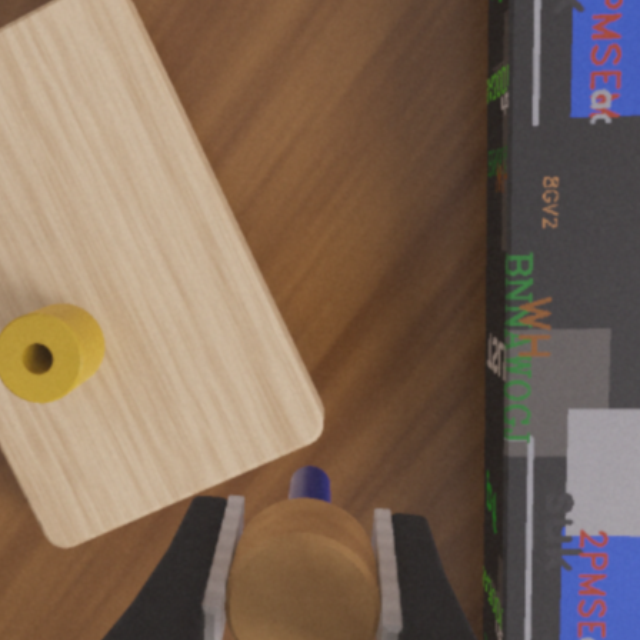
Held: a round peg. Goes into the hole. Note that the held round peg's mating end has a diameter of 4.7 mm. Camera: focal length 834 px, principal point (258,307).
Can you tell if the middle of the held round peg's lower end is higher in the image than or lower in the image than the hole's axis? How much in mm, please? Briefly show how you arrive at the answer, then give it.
Tip at (310,483), hole at (37,358)
Gap along the axis ≈ 26.4 mm
Pushed straight in, it lands at (314,424)
Its miss has a component of 60.4 px down in the image
Scale that way ≈ 6.48 px/mm
Offset = 60.4 / 6.48 = 9.3 mm
=> Lower, 9.3 mm
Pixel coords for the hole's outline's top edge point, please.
(37,343)
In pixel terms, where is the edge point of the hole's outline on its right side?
(53,359)
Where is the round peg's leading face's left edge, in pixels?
(294,483)
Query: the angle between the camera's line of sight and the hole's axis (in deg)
22°
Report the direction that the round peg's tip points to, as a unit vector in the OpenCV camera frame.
[0.08, -0.13, 0.99]
